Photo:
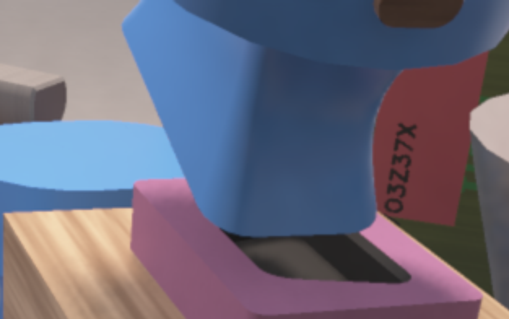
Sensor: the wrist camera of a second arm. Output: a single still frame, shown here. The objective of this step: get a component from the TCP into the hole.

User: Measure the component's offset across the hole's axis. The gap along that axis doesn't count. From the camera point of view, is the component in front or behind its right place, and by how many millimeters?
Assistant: Behind, 1.5 mm
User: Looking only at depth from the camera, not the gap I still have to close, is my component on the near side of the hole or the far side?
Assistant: It's on the far side.
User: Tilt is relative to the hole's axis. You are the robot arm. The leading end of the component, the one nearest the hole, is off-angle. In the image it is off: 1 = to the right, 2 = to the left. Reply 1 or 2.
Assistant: 2
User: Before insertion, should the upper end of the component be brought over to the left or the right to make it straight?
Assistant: left
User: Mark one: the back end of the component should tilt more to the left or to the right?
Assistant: left
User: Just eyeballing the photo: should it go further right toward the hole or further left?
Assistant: It should go further right.
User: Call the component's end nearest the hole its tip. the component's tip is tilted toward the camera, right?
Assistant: no
